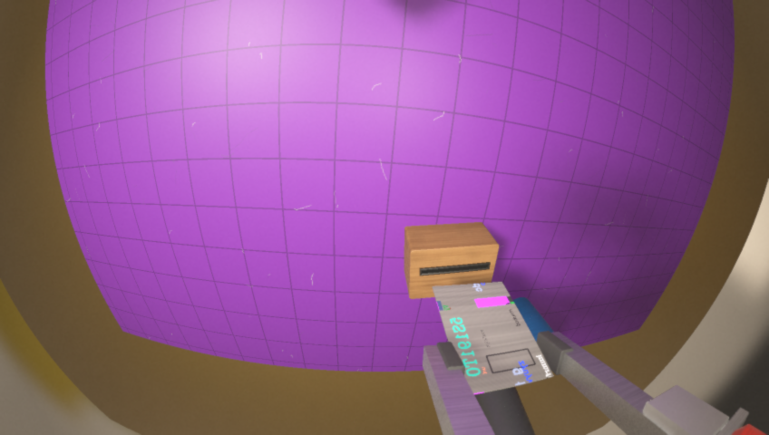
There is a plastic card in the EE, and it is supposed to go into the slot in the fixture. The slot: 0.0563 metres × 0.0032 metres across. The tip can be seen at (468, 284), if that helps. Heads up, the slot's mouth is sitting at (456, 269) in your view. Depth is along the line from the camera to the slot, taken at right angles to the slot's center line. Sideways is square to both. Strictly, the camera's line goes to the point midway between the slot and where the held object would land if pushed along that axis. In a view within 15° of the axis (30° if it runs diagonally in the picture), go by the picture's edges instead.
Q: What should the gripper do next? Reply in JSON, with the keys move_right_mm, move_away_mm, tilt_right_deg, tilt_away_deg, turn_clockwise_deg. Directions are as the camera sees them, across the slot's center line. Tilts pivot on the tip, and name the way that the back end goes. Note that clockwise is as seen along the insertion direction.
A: {"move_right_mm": -3.9, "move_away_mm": 6.4, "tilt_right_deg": 0, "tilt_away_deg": 0, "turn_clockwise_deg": -3}
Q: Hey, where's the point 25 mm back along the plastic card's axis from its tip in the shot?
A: (479, 308)
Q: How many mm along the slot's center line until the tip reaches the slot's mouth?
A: 28 mm
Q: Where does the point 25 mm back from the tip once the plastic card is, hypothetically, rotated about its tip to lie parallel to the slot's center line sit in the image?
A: (479, 308)
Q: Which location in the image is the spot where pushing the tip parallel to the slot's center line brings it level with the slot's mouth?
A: (458, 262)
